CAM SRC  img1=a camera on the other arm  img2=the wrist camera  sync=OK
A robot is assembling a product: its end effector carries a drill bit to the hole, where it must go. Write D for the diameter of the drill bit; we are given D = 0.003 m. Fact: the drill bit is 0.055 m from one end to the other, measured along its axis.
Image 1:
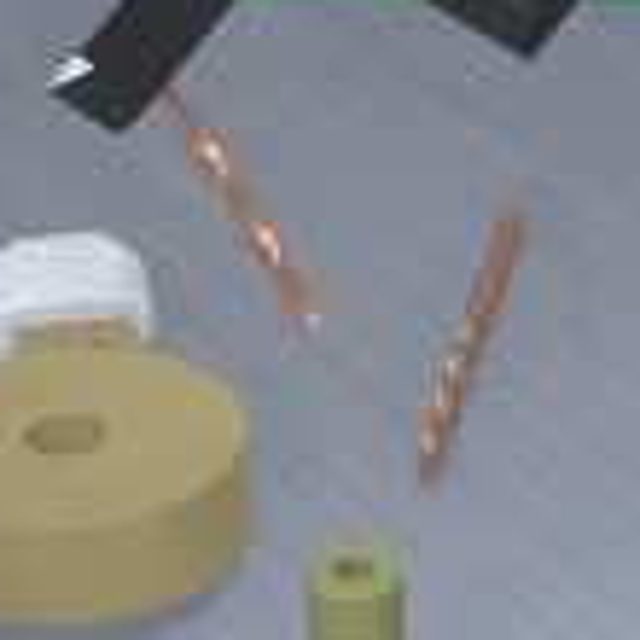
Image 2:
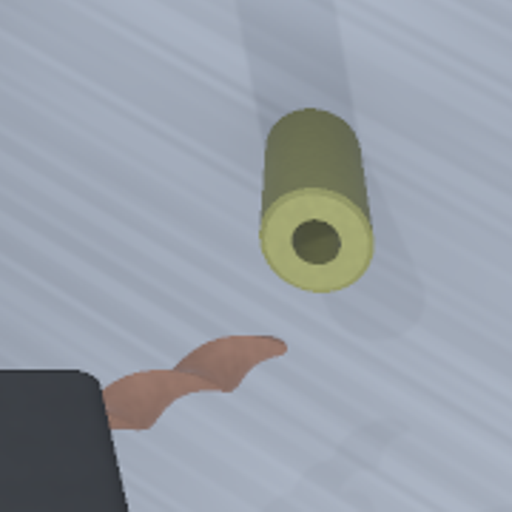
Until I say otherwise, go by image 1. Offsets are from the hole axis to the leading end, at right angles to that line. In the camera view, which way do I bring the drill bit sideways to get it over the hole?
To the right

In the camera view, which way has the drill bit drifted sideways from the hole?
To the left
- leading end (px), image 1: [311, 322]
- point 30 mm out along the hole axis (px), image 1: [341, 228]
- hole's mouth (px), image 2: [316, 242]
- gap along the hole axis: 21.3 mm
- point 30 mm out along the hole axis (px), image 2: [322, 415]
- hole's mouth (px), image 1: [353, 568]
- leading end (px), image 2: [266, 346]
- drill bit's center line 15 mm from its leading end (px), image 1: [207, 155]
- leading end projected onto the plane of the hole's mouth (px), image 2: [271, 236]
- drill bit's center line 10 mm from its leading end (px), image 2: [158, 393]
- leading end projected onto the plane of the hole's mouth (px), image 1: [321, 558]

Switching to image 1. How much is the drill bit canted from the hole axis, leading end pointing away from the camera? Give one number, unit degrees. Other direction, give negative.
-19

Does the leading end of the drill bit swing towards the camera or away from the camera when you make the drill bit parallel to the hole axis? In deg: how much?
19° away

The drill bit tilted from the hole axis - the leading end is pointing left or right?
right

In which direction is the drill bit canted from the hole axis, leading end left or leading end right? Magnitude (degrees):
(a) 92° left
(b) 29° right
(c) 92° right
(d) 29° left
b

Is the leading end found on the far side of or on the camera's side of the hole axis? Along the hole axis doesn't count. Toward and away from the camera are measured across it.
far side

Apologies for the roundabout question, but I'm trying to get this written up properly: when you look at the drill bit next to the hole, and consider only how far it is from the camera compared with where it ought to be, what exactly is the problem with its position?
It's too far from the camera
